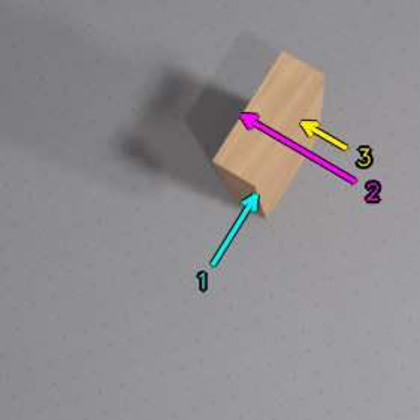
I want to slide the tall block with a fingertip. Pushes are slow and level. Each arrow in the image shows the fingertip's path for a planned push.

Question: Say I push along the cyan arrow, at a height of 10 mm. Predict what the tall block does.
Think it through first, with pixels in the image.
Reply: The push goes from [213, 263] to [255, 196].
In the image, it goes mostly up.
The center of mass is at [273, 146]. Projected to the push's height, it's at [276, 162].
The push's line passes through the center of mass.
Pushing up, through the center of mass, slides it with almost no turn.
Answer: It slides along with almost no turn.
